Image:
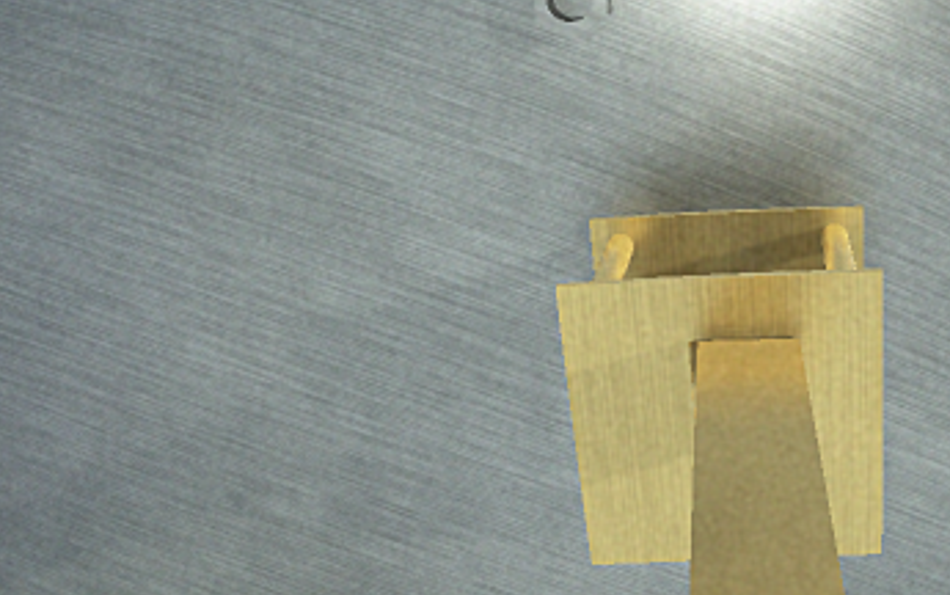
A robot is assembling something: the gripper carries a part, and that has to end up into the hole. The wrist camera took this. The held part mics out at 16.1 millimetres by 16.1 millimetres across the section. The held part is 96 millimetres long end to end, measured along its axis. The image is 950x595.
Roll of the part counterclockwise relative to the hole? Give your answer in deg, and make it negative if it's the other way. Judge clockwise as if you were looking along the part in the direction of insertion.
-2
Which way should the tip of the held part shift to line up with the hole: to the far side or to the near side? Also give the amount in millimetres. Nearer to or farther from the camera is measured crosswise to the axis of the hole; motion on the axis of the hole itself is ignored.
0.6 mm to the far side
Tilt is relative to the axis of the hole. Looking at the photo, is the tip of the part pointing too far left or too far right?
It's pointing too far left.
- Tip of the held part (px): (749, 386)
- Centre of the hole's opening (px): (742, 385)
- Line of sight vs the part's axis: 24°
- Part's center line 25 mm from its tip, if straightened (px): (747, 456)
